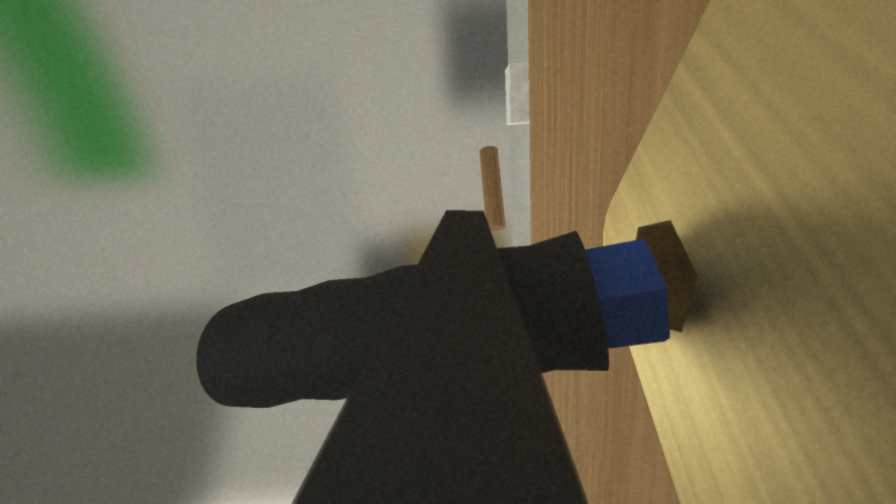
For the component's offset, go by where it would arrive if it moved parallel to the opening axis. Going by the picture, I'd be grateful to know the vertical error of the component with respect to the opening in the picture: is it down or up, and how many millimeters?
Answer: Down, 1 mm

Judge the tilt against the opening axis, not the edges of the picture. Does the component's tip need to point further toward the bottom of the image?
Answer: Yes

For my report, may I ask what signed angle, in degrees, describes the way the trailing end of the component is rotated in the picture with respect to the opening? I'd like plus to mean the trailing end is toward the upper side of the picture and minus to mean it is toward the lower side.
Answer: -6°

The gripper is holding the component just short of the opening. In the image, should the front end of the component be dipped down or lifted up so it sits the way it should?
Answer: down

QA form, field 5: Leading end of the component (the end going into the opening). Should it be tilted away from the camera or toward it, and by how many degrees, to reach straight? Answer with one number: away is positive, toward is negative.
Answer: 13°

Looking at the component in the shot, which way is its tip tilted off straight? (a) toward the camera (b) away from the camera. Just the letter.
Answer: a

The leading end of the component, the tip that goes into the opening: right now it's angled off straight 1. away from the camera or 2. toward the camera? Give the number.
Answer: 2

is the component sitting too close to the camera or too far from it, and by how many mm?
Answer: too close to the camera, 1 mm

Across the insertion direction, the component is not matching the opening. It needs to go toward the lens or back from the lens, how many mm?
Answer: Back from the lens, 1 mm.
